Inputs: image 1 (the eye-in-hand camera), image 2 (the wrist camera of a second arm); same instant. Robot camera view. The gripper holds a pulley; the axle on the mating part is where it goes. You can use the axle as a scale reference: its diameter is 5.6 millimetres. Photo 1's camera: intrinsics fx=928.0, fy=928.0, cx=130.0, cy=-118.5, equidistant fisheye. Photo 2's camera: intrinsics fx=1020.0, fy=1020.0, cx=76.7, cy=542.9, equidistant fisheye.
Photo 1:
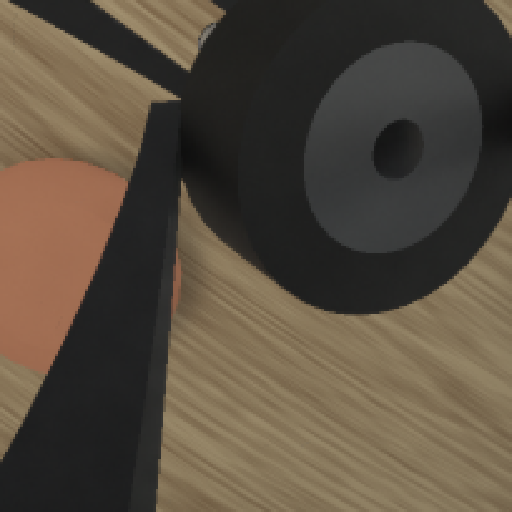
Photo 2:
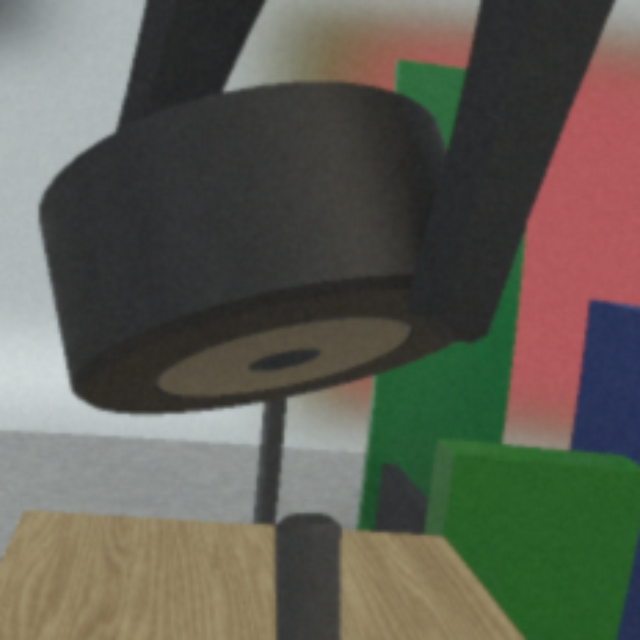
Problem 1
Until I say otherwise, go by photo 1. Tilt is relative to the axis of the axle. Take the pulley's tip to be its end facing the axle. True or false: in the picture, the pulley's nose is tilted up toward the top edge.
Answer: True
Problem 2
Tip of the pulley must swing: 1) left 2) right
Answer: 2
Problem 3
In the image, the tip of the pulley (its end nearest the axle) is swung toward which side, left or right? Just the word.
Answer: left
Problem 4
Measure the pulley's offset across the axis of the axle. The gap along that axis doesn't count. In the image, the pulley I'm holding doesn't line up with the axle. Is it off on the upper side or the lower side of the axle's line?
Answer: lower
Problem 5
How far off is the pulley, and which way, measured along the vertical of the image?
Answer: 1 mm toward the bottom
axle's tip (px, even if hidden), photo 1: (275, 97)
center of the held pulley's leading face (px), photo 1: (318, 118)
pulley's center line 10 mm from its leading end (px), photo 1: (366, 137)
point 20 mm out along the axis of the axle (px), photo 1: (297, 118)
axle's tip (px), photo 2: (307, 519)
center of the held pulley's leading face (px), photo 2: (284, 360)
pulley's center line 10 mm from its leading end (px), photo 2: (257, 249)
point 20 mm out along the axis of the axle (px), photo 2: (301, 273)
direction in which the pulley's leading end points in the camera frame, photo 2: [0.18, 0.98, -0.08]
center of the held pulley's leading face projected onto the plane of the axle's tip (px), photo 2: (288, 509)
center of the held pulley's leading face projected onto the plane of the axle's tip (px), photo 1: (302, 105)
